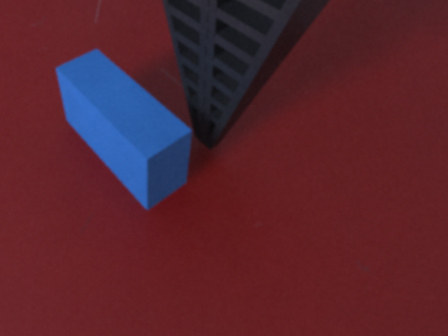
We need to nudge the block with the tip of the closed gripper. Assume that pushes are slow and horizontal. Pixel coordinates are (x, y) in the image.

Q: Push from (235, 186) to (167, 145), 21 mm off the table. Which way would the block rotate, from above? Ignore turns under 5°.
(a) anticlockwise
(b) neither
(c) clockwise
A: b
